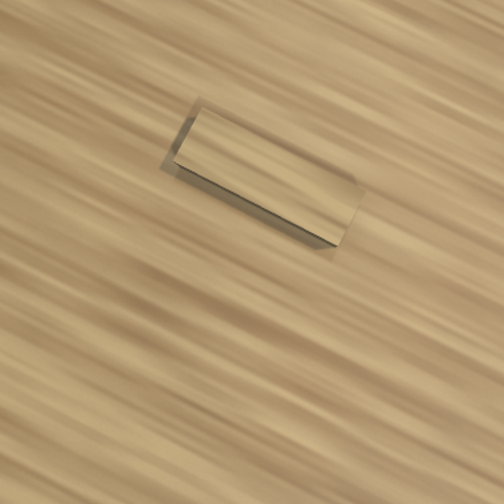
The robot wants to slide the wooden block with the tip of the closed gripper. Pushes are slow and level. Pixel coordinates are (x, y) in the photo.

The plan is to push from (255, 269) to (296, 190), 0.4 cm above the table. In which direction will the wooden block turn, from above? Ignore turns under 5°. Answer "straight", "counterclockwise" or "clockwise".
counterclockwise
